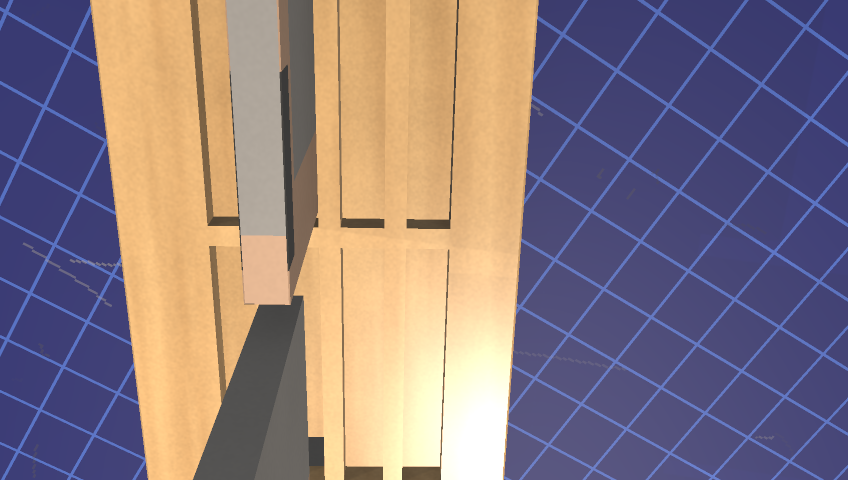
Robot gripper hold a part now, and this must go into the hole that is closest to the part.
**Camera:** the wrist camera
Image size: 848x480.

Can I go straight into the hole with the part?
Yes. It's lined up and straight, so push it straight in.
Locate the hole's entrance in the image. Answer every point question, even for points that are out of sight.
(301, 371)
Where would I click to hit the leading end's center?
(288, 426)
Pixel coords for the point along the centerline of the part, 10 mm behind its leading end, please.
(280, 463)
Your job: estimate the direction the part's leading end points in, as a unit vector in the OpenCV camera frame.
[-0.02, -0.36, 0.93]
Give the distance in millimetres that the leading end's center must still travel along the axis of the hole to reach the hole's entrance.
18.0 mm
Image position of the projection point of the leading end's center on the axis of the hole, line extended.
(289, 425)
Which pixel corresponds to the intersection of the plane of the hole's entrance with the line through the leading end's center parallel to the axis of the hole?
(301, 372)
